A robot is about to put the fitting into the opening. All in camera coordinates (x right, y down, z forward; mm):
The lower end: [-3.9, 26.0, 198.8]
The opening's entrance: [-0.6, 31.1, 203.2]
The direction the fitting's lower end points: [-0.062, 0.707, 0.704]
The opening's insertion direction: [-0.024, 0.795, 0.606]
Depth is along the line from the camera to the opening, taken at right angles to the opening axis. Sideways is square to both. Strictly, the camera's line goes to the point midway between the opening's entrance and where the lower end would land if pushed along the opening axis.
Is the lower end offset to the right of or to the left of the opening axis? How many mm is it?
left, 3 mm
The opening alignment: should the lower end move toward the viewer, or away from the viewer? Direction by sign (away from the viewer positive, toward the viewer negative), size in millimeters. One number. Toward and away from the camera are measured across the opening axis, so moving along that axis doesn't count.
0
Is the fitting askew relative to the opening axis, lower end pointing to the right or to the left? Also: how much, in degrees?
left, 2.3 degrees
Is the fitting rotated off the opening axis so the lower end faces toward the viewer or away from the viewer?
away
